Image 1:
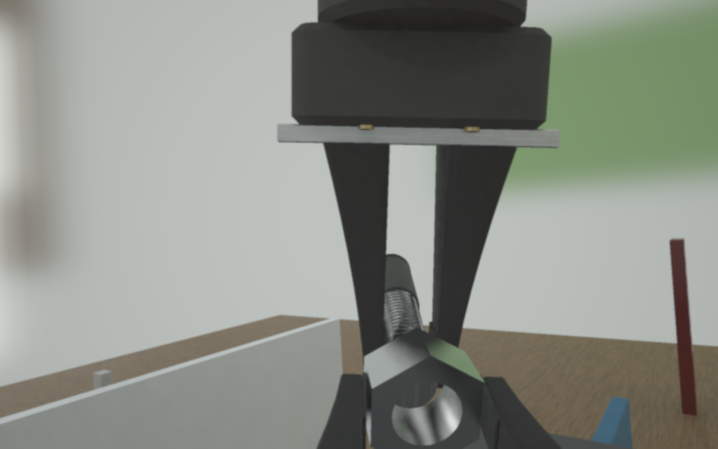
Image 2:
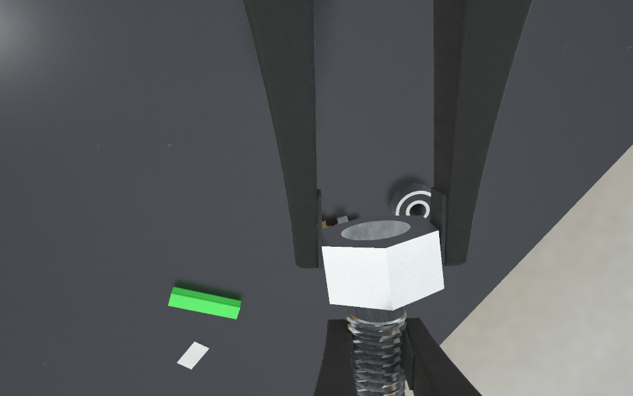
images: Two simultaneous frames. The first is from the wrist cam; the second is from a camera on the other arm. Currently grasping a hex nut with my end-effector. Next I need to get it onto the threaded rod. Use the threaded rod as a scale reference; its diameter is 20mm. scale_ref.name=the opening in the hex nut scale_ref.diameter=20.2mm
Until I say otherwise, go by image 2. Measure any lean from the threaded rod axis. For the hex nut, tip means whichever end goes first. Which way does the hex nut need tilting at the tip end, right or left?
Left
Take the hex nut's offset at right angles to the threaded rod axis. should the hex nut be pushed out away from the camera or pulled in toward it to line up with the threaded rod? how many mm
pushed out away from the camera, 10 mm
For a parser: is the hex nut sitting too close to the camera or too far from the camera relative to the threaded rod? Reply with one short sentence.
It is too close to the camera.
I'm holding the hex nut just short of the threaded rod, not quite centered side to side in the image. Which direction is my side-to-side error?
Rightward.
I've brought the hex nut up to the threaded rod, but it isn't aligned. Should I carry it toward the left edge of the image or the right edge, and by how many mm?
The left edge, 2 mm
